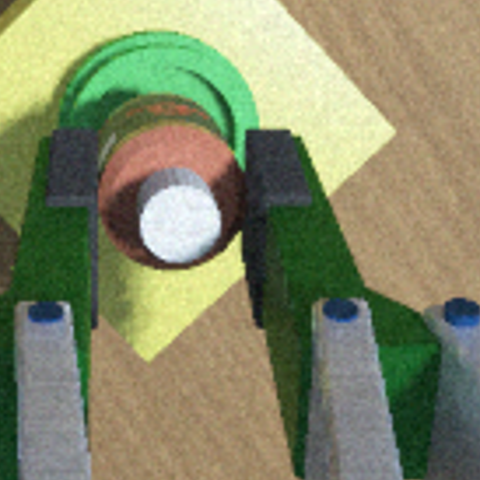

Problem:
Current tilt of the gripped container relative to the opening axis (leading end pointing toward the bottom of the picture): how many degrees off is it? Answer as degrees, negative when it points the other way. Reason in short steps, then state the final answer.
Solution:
Leading end at [159, 154]
30 mm back along its center line: [172, 197]
If it were straight, that would be at [177, 188]
The difference has a component of 9.2 px toward the bottom of the picture
At about 5.99 px/mm, that's 9.2 / 5.99 = 1.5 mm
Its back end leans asin(1.5 / 30) = 3° that way, so its leading end points toward the top of the picture
Final answer: -3
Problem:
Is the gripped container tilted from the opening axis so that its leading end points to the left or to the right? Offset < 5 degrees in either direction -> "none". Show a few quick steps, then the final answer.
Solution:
Leading end at [159, 154]
30 mm back along its center line: [172, 197]
If it were straight, that would be at [177, 188]
The difference has a component of 4.6 px to the left
At about 6.09 px/mm, that's 4.6 / 6.09 = 0.8 mm
Its back end leans asin(0.8 / 30) = 2° that way, so its leading end points to the right
Final answer: none
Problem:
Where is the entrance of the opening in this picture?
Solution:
[162, 139]
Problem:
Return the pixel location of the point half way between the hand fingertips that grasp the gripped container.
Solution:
[170, 190]
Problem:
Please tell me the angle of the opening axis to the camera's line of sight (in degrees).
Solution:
11 degrees
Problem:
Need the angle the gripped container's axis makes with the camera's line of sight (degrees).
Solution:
14 degrees
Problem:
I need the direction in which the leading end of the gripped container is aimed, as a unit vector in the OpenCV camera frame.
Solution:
[-0.04, -0.22, 0.97]
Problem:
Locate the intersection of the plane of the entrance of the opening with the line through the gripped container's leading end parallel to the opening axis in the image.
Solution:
[154, 144]
